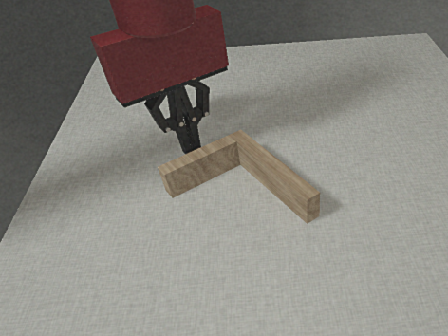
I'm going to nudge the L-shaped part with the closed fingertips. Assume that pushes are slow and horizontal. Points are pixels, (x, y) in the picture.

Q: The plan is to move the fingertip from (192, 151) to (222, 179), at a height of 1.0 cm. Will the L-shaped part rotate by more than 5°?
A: Yes
